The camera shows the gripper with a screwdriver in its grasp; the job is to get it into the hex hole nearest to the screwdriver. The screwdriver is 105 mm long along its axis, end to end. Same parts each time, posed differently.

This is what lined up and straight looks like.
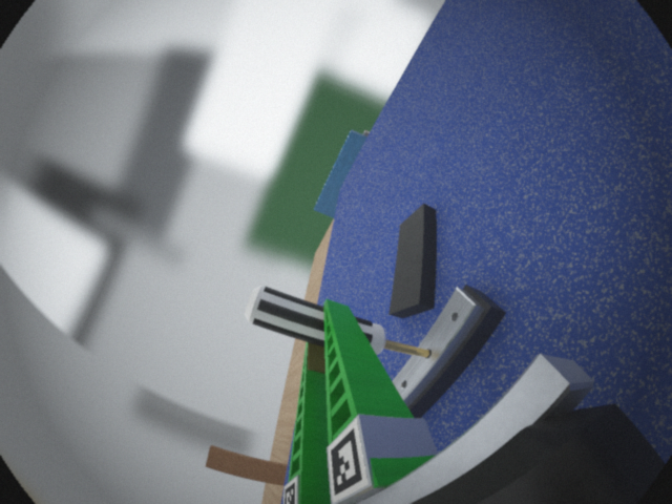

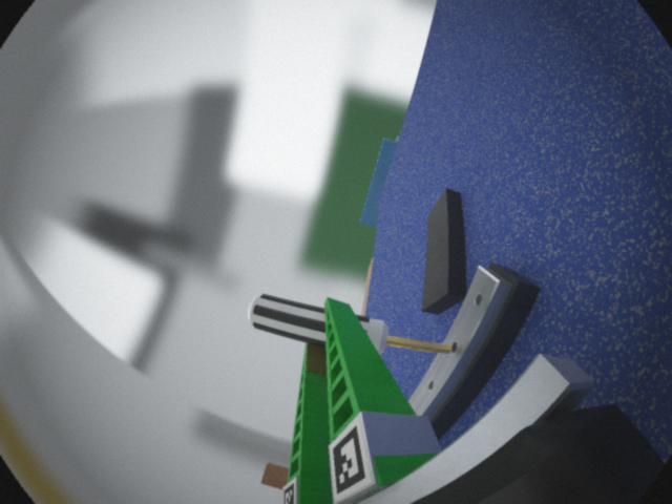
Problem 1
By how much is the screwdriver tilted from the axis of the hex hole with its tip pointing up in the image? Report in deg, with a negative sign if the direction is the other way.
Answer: 3
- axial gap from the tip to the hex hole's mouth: 2 mm
